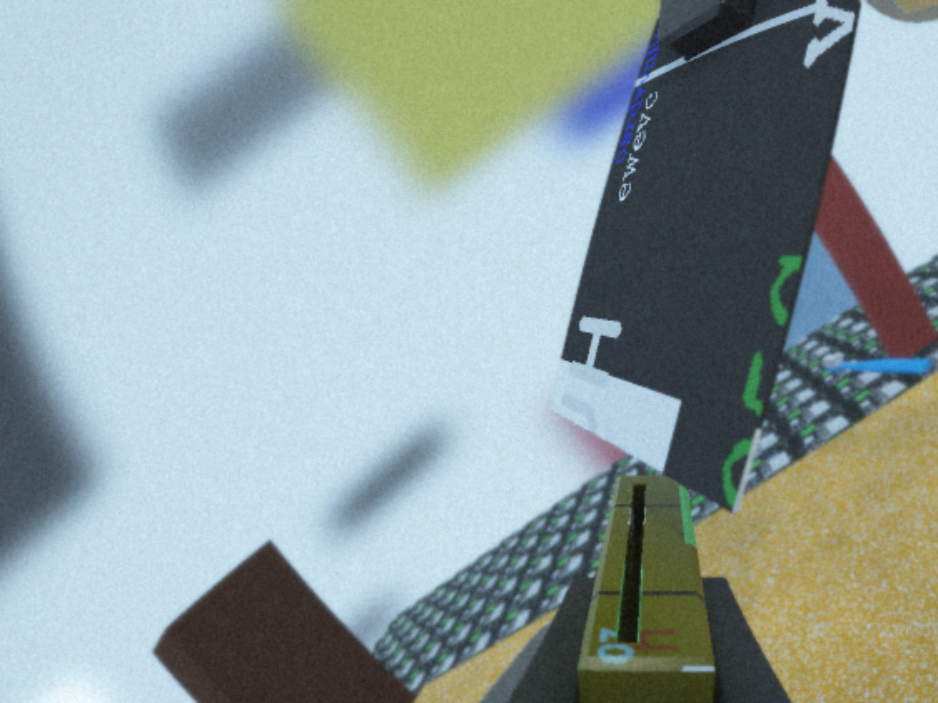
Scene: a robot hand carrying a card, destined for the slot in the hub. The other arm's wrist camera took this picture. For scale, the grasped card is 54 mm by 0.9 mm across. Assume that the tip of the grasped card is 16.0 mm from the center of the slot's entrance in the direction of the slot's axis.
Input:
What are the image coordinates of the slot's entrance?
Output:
(635, 540)

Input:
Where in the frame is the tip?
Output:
(618, 447)

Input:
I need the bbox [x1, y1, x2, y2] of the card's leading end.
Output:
[551, 410, 729, 509]

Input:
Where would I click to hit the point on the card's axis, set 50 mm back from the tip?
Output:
(699, 134)

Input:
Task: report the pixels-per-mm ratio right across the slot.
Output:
6.2

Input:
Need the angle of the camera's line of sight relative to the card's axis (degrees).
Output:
79.6°

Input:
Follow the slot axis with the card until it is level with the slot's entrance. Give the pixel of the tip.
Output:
(620, 543)

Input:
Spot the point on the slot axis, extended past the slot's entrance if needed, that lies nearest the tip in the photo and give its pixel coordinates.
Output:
(634, 445)

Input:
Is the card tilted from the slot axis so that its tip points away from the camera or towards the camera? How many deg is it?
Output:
towards, 5.0°

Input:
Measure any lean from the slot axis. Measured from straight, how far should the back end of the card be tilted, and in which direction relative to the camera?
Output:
5.0°, toward the camera

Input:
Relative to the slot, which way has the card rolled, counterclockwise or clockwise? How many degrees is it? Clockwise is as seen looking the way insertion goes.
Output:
counterclockwise, 32.8°

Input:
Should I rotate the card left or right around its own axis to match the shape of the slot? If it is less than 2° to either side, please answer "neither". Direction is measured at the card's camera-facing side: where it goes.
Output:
left

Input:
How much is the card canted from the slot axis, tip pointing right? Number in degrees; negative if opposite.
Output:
-14.2

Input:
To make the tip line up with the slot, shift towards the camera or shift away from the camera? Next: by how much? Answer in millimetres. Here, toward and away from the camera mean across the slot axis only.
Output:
away, 1.0 mm

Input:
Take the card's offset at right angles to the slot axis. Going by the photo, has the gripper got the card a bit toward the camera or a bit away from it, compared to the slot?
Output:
A bit toward the camera, 1.0 mm.

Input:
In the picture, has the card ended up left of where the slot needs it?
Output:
Yes

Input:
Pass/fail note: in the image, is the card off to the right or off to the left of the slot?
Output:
Off to the left
